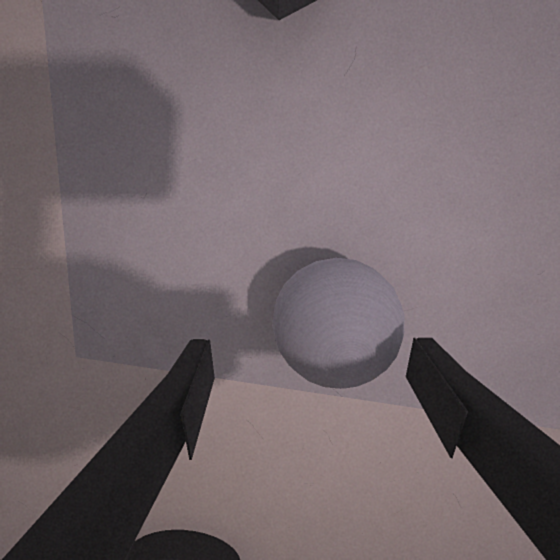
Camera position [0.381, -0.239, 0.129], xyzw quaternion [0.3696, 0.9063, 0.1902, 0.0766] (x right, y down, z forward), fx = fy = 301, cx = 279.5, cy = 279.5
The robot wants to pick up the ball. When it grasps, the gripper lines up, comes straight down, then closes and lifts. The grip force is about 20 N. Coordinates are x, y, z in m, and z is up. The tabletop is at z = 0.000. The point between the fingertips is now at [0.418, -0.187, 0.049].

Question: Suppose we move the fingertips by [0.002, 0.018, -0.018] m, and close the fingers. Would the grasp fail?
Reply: No.
